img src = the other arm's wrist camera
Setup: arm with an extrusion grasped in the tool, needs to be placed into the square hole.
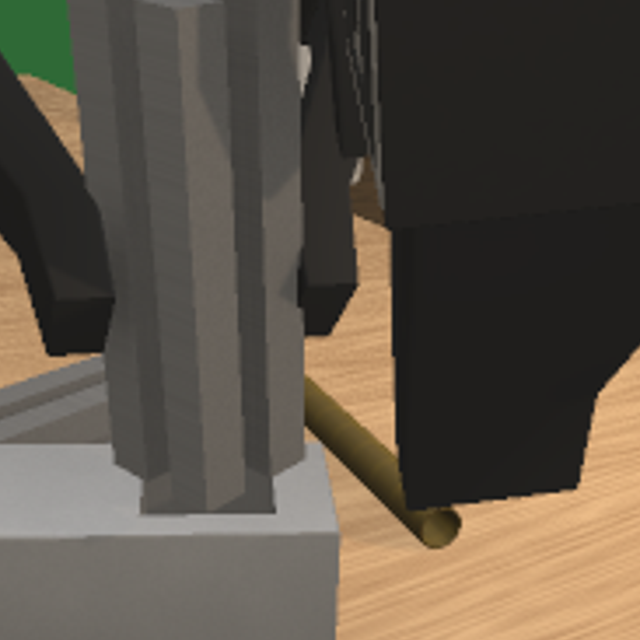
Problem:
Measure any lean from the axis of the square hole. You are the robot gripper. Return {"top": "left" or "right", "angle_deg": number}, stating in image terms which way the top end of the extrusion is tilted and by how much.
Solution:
{"top": "left", "angle_deg": 3}
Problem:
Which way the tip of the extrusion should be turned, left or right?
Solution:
It should be turned to the left.
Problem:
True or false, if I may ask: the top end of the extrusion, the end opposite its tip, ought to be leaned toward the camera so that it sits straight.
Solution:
False
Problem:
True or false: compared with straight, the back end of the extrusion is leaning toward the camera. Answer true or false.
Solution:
true
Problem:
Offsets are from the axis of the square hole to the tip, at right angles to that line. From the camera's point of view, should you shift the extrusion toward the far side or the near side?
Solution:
The far side
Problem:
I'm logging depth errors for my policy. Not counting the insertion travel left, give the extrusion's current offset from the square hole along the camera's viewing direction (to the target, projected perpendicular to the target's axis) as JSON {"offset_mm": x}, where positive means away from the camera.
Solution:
{"offset_mm": -8.1}
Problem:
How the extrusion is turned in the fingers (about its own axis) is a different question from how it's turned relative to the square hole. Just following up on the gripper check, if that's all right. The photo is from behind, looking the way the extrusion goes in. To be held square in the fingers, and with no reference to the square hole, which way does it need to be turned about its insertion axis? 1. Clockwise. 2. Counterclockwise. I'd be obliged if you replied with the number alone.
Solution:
1
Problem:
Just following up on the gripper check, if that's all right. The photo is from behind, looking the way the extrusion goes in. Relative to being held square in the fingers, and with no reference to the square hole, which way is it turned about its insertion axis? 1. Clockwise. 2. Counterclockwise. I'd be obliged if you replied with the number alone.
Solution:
2
